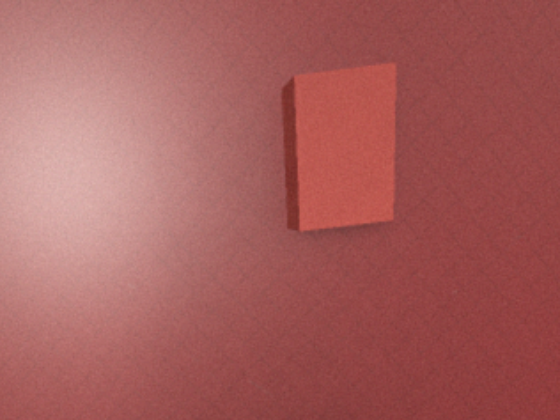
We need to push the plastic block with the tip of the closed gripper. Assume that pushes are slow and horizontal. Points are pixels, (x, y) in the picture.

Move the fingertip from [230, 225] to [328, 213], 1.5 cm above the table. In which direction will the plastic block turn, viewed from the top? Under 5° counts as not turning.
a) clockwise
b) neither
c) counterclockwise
c
